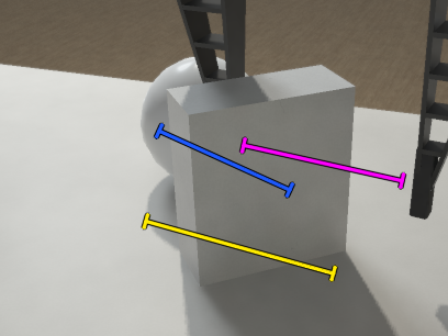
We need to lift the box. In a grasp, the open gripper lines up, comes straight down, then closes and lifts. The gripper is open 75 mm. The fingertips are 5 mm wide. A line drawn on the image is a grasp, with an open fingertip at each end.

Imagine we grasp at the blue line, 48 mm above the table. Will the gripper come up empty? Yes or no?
No
